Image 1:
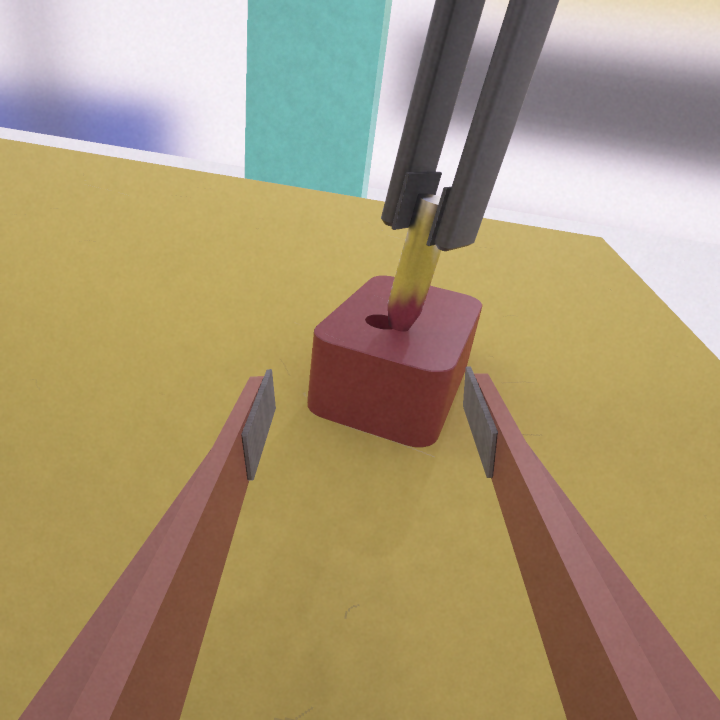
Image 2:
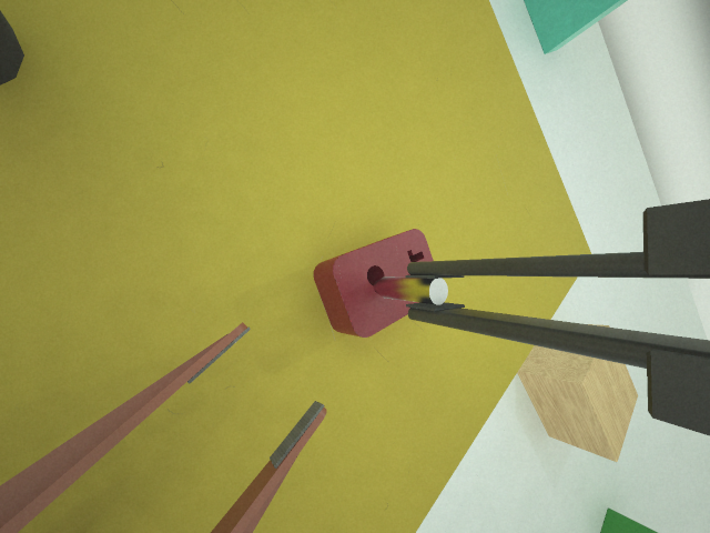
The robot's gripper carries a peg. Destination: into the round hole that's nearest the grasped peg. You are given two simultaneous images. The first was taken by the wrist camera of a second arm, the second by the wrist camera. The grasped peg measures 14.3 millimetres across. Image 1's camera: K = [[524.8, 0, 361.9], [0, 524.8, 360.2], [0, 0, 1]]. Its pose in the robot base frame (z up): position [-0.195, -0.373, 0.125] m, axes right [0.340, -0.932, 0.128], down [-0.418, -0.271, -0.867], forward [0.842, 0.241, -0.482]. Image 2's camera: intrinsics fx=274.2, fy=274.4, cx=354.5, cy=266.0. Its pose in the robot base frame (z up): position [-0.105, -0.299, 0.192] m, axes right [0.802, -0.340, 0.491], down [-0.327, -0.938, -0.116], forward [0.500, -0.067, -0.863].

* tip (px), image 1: (398, 326)
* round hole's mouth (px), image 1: (382, 321)
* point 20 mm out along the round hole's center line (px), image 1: (389, 276)
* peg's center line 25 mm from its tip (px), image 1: (415, 270)
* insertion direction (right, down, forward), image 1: [-0.13, 0.87, 0.48]
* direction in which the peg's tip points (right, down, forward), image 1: [-0.23, 0.83, 0.50]
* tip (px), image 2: (378, 286)
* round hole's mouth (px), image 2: (375, 275)
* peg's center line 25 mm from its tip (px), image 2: (403, 288)
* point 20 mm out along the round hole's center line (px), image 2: (393, 273)
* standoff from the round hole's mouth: 0.0006 m
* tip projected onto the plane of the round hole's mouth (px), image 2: (378, 286)
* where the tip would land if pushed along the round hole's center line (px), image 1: (398, 327)
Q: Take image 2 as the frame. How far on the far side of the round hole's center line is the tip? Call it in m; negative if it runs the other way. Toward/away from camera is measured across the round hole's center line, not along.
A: 0.0008
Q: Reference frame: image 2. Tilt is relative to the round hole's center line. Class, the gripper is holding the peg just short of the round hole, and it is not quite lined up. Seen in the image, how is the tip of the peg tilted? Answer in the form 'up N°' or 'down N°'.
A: up 6°
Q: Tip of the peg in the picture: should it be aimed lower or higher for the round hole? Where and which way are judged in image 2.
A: lower
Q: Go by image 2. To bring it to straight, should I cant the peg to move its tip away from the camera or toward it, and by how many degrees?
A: Tip away from the camera, 2°
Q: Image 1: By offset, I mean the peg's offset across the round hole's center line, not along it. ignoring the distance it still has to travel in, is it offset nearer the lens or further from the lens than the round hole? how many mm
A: nearer the lens, 2.9 mm
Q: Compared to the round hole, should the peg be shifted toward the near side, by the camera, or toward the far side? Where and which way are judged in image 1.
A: Toward the far side, 2.9 mm.
